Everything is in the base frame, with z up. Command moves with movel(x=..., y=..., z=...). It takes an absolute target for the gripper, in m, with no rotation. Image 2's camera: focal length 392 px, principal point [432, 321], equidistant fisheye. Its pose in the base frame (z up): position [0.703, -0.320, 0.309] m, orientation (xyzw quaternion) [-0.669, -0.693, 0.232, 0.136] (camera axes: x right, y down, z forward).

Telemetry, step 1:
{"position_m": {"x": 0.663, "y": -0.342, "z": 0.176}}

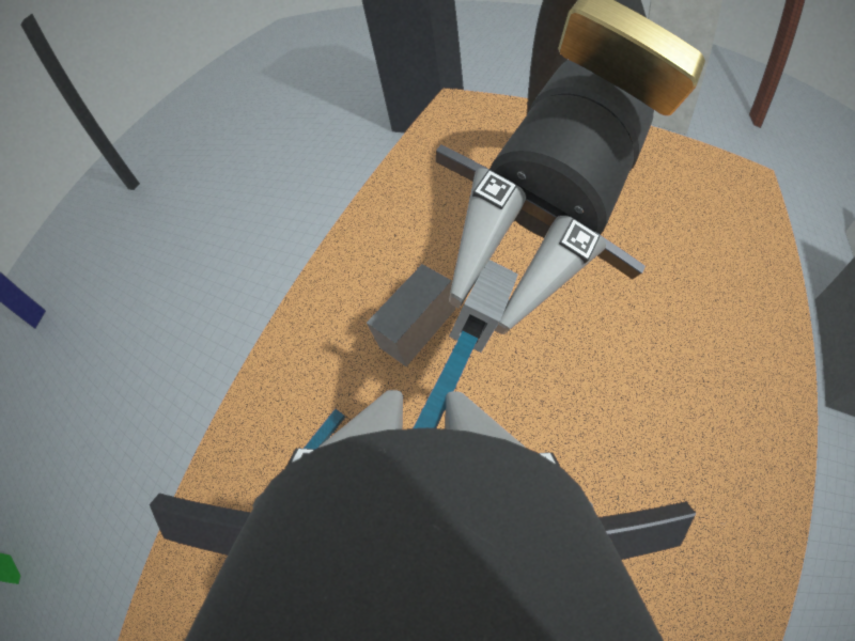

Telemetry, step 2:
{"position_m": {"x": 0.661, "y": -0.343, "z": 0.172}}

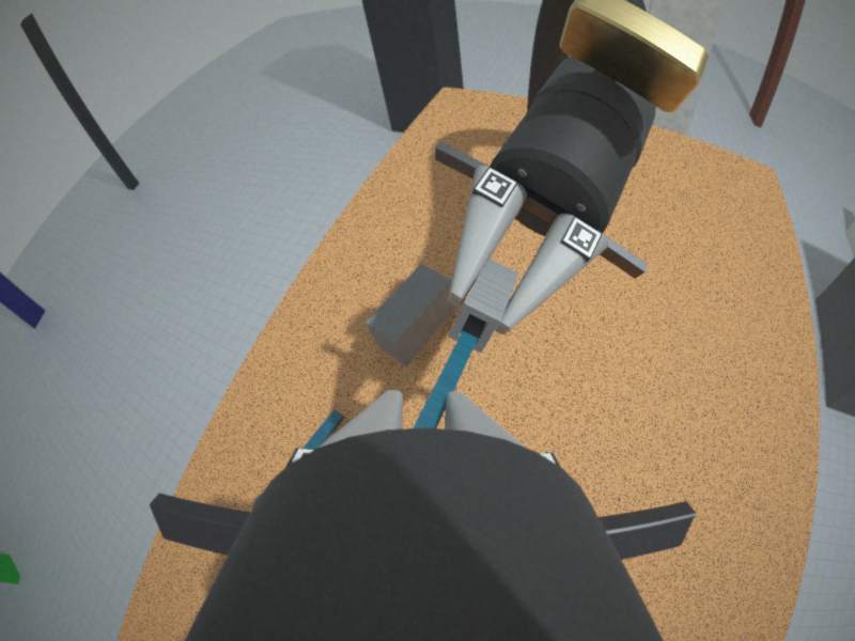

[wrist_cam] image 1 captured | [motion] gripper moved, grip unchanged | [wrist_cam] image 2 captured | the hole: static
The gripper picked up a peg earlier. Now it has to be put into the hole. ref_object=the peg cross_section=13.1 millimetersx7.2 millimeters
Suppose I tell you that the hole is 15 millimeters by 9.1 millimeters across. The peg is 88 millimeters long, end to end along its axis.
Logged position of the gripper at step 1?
{"x": 0.663, "y": -0.342, "z": 0.176}
